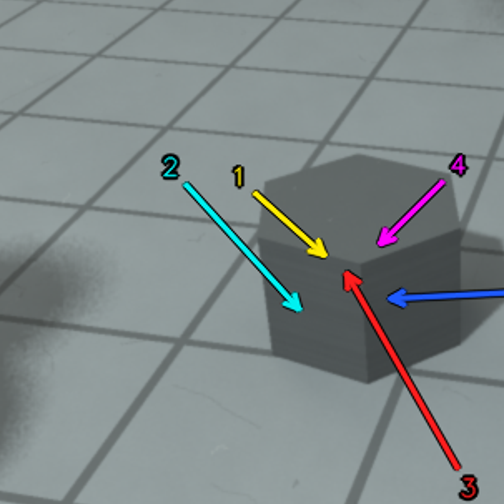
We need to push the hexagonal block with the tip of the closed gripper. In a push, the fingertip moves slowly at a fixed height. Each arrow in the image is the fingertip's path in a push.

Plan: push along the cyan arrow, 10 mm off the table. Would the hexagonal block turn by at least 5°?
Yes
